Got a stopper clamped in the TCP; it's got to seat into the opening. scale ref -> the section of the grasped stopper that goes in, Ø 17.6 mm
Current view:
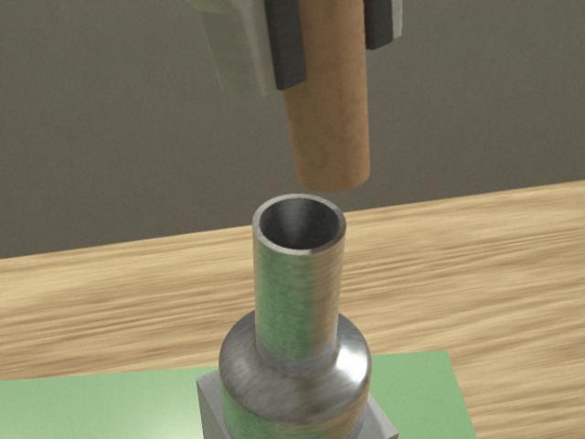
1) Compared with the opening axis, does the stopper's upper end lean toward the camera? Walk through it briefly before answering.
If it were straight, the stopper would be seen about 54° from end-on
It's seen about 63° from end-on
Its upper end leans 63 - 54 = 9° away from the camera, so its tip points toward the camera
Answer: no

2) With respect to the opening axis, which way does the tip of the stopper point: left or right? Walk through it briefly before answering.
Tip at (333, 174)
30 mm back along its center line: (319, 42)
If it were straight, that would be at (342, 49)
The difference has a component of 23.0 px left
At about 5.08 px/mm, that's 23.0 / 5.08 = 4.5 mm
Its upper end leans asin(4.5 / 30) = 9° that way, so its tip points right
Answer: right

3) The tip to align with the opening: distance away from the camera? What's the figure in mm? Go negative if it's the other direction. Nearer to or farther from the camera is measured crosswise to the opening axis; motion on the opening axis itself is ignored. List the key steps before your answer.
Tip at (333, 174), opening at (299, 222)
Gap along the axis ≈ 11.2 mm
Pushed straight in, it lands at (330, 213)
Its miss has a component of 10.8 px away from the camera
Scale that way ≈ 2.75 px/mm
Offset = 10.8 / 2.75 = 3.9 mm
Answer: -3.9

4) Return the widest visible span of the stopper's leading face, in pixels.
73 px

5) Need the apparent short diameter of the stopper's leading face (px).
34 px

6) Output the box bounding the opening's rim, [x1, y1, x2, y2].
[259, 197, 339, 249]

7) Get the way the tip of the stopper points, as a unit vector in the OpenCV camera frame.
[0.13, 0.85, 0.51]

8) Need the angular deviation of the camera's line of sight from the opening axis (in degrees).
50°
